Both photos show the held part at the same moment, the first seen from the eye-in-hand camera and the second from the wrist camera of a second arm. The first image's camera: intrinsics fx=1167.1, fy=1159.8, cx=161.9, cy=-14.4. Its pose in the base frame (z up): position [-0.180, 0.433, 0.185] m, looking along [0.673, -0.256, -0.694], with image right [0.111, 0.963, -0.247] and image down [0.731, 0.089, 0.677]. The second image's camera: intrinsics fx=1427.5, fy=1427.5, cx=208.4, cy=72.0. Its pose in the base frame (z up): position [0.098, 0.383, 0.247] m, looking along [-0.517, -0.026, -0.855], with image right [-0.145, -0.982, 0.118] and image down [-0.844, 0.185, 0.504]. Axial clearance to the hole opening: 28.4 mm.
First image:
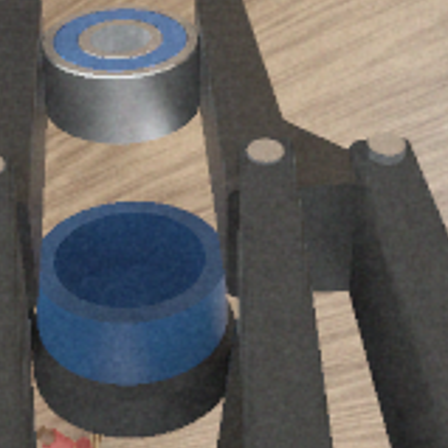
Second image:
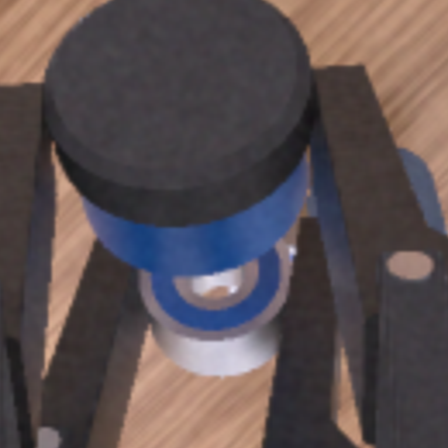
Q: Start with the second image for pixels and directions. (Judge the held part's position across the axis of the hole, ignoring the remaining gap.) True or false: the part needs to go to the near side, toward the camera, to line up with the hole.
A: True
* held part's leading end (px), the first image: (123, 102)
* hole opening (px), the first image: (129, 257)
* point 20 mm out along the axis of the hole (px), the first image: (124, 155)
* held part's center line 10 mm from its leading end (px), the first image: (120, 46)
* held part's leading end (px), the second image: (215, 272)
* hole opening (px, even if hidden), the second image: (194, 179)
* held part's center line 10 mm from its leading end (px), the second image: (221, 305)
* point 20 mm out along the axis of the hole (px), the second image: (208, 257)
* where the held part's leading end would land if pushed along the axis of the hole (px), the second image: (196, 165)
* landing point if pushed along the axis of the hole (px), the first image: (130, 247)
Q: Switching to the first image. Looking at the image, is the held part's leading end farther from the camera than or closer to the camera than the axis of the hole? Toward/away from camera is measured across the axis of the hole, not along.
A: farther
